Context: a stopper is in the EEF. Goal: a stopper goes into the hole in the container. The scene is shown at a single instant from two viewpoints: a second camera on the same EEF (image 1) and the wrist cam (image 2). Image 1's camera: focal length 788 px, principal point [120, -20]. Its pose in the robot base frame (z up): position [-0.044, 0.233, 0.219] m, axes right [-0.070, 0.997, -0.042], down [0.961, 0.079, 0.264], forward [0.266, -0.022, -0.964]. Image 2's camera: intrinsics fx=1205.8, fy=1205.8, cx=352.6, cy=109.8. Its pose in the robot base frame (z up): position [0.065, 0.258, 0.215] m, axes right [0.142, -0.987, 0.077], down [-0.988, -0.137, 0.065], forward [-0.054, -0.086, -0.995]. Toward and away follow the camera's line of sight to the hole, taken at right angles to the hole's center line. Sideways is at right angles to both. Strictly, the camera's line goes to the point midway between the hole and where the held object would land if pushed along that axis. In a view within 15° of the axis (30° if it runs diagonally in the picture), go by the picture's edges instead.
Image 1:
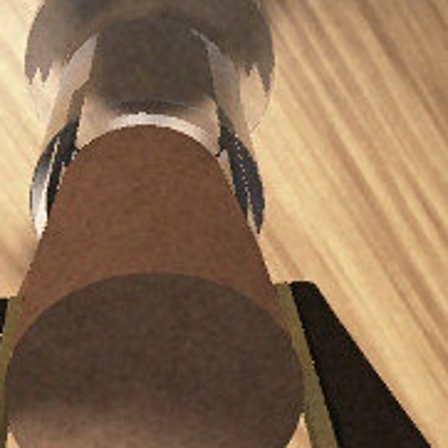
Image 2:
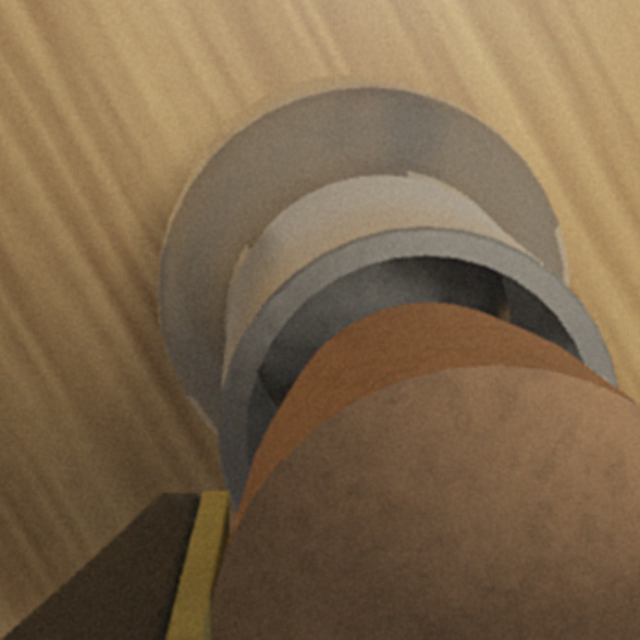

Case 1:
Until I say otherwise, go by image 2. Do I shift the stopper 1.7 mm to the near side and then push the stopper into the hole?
No. Tilt the stopper's tail end 3° to the far side, pivoting on its leading end. Then make that move, and slide it straight in.
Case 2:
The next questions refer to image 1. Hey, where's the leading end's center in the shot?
[144, 201]
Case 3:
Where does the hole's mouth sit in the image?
[146, 207]
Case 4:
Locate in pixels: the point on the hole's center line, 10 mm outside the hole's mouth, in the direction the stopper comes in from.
[145, 241]
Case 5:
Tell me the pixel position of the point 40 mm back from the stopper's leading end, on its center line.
[153, 392]
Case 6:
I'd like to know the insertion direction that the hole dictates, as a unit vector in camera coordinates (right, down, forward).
[0.04, -0.26, 0.96]
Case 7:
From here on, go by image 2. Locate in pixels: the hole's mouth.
[422, 429]
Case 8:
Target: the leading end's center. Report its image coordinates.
[426, 449]
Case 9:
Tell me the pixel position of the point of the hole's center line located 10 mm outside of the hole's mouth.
[437, 465]
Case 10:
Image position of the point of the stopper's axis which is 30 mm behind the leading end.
[468, 575]
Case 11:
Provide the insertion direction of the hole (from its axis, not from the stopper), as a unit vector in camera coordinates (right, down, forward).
[-0.08, -0.07, 0.99]
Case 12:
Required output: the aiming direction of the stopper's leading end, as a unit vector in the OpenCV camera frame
[-0.04, -0.02, 1.00]
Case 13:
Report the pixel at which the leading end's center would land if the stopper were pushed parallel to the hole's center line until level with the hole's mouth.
[425, 446]
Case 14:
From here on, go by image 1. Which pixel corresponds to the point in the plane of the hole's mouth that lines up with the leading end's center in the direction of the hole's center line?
[144, 198]
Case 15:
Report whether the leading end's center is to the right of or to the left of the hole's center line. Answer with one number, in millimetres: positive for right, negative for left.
-0.4
